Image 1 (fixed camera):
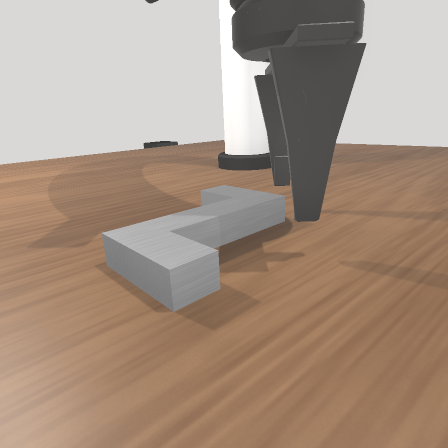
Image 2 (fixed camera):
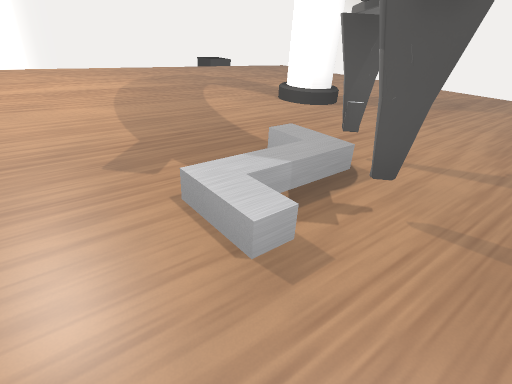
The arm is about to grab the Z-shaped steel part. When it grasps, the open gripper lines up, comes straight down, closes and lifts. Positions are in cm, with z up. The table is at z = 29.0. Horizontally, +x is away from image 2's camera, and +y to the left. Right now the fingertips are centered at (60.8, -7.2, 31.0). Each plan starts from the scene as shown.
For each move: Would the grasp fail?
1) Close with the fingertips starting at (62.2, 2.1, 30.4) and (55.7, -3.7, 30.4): No
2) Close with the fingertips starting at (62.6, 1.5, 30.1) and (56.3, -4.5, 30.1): No
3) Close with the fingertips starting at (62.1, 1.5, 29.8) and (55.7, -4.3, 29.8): No
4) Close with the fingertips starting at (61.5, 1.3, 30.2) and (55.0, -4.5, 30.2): No
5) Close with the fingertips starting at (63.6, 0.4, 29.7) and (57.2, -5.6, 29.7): No
